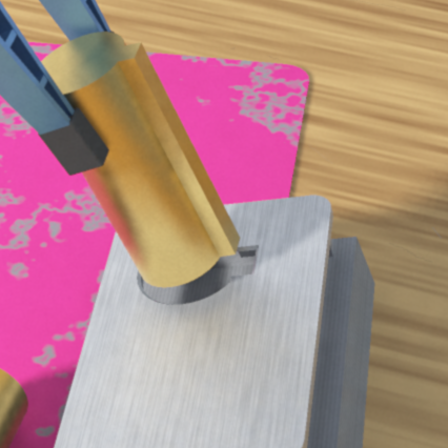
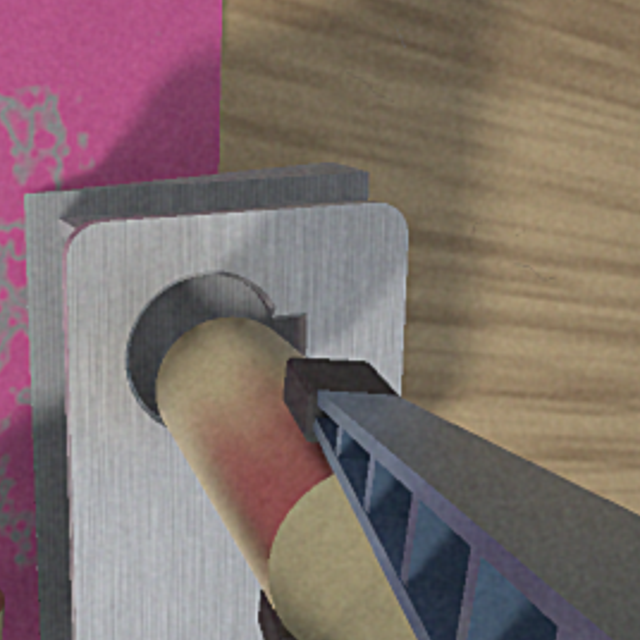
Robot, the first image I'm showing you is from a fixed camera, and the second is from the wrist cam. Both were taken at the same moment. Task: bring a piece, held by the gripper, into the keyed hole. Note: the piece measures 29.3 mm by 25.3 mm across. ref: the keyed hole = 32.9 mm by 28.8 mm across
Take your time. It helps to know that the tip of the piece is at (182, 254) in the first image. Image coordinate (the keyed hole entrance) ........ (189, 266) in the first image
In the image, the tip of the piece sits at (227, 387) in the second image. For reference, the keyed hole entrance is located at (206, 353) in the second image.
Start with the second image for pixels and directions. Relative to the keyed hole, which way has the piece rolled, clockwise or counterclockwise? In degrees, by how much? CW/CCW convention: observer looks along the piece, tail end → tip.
clockwise, 5 deg
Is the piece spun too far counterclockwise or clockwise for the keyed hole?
Clockwise
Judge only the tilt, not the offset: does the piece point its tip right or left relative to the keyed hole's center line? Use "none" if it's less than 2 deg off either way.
right
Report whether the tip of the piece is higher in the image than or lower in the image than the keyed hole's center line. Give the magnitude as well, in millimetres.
lower, 4 mm
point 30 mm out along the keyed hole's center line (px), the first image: (159, 183)
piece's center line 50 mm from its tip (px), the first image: (105, 112)
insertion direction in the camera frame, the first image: [0.22, 0.74, 0.64]
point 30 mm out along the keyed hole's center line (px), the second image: (278, 406)
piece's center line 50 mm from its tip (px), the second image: (327, 506)
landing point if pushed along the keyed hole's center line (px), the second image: (210, 374)
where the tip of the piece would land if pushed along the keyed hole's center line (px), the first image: (190, 275)
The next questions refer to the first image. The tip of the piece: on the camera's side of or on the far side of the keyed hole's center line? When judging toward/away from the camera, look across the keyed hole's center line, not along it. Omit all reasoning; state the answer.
camera's side
